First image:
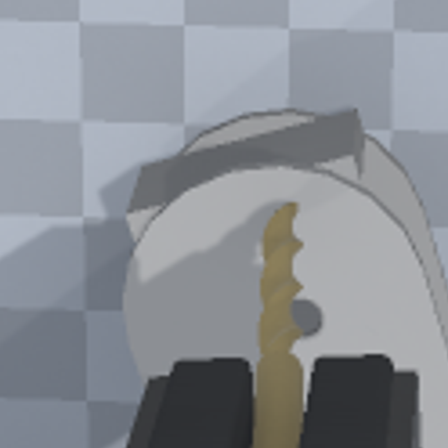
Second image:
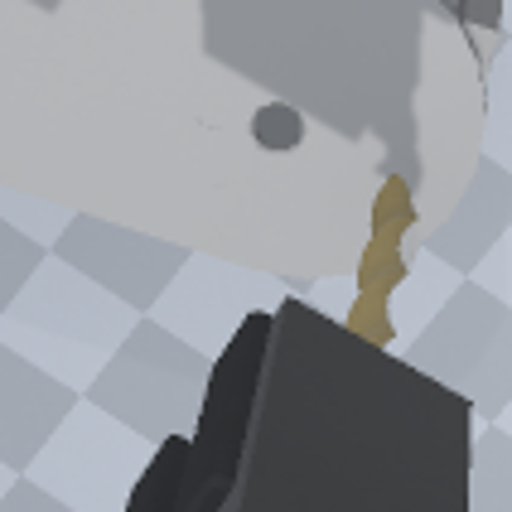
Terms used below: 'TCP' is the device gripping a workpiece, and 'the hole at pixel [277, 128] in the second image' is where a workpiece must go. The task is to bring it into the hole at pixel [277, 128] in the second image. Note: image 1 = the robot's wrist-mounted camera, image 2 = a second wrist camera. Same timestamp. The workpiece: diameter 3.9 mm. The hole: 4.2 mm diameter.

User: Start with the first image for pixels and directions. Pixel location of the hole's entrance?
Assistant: (301, 320)
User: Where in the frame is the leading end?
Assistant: (283, 216)
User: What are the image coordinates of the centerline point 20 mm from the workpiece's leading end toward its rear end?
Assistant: (281, 301)
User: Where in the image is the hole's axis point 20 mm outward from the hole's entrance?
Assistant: (289, 412)
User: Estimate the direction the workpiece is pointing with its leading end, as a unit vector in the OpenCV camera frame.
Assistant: [-0.01, -0.32, 0.95]
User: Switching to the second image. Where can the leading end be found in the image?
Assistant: (399, 194)
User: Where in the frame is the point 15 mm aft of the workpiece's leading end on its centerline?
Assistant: (381, 279)
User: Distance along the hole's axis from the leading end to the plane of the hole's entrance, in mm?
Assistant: 1 mm
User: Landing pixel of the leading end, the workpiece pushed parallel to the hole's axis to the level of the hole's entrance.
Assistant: (400, 189)
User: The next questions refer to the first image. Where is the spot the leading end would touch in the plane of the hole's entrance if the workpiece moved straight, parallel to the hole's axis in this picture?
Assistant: (284, 212)
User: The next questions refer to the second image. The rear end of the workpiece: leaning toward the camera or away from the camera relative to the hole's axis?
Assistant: Away
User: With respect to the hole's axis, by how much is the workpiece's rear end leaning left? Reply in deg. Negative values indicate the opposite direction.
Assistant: +1
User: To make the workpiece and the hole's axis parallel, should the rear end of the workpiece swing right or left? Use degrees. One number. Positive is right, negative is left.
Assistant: +1
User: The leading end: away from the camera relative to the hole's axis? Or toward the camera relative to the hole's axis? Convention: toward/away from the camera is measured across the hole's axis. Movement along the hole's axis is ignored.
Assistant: Away
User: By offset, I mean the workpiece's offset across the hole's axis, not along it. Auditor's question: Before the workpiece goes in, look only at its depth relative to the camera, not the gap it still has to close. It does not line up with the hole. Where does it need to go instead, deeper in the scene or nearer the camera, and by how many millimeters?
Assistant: Nearer the camera, 3 mm
